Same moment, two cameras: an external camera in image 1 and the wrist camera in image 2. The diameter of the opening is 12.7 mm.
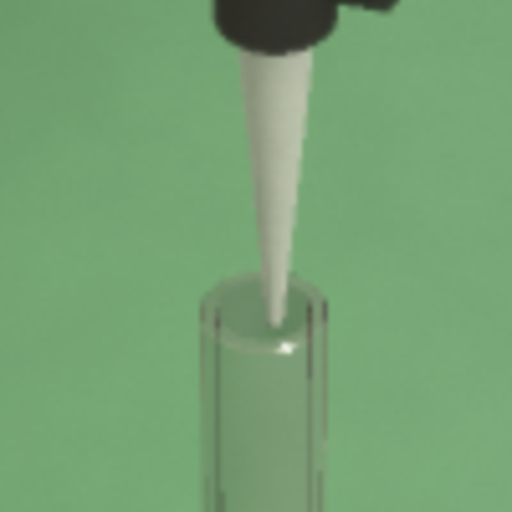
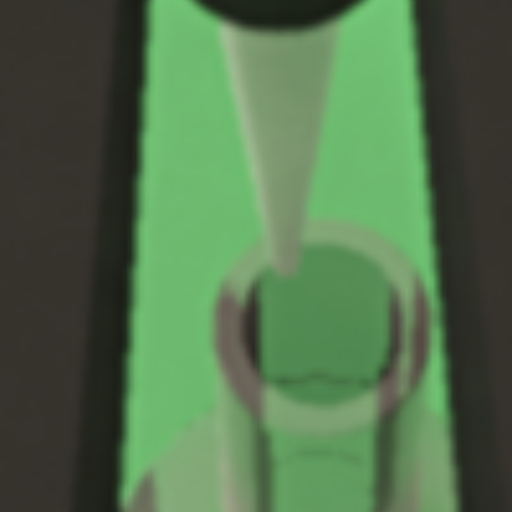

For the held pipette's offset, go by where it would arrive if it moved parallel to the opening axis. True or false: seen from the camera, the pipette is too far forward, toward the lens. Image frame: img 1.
True
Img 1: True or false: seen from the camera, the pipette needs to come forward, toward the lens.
False
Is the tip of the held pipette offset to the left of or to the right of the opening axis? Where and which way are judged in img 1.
Right
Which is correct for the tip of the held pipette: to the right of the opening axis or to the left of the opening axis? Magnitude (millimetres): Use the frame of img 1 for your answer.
1.5 mm right
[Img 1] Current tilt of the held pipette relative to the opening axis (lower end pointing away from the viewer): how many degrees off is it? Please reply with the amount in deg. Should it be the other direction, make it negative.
0
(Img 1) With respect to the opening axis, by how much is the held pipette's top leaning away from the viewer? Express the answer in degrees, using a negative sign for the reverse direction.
0
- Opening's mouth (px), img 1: (263, 309)
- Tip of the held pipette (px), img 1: (274, 321)
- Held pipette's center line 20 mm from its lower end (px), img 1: (275, 200)
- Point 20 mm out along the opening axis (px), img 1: (263, 189)
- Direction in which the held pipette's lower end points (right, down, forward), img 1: [0.03, 0.73, 0.68]
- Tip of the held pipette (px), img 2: (284, 264)
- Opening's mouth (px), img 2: (322, 322)
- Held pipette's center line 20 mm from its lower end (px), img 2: (282, 140)
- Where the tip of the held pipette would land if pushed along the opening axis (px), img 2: (285, 274)
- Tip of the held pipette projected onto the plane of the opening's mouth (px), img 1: (274, 331)
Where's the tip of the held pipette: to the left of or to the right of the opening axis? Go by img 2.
Left
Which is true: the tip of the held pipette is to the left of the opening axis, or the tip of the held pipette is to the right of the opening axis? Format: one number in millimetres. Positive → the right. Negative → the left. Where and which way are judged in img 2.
-2.9
